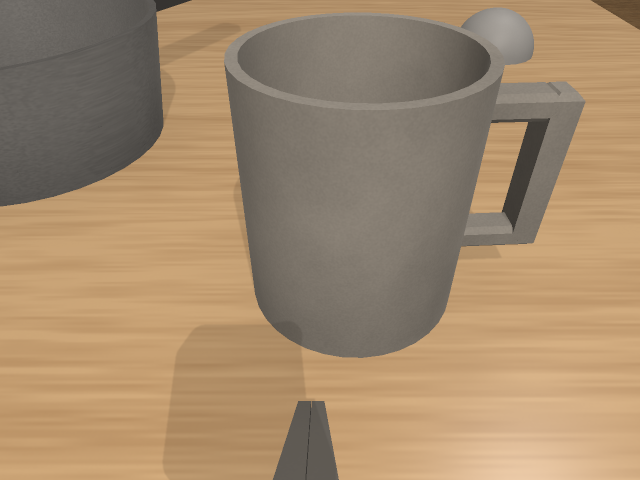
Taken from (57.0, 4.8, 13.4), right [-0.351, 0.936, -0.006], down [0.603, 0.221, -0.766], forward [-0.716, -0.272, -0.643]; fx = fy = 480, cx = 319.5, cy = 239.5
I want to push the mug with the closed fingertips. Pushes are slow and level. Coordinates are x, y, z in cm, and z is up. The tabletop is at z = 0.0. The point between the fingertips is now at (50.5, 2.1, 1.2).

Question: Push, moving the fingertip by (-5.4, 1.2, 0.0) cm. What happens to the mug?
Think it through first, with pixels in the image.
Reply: The push goes from (311, 416) to (399, 292).
In the image, it goes mostly up.
The center of mass is at (372, 199). Projected to the push's height, it's at (368, 255).
The push's line passes right of the center of mass.
Pushing up, right of the center of mass, turns it counterclockwise.
Answer: It slides, and turns counterclockwise by about 15° (seen from above).

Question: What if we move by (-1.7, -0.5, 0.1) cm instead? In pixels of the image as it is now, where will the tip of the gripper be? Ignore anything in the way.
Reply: (315, 360)

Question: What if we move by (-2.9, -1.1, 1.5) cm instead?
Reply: (313, 295)

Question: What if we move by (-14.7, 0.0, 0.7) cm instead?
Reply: (421, 145)
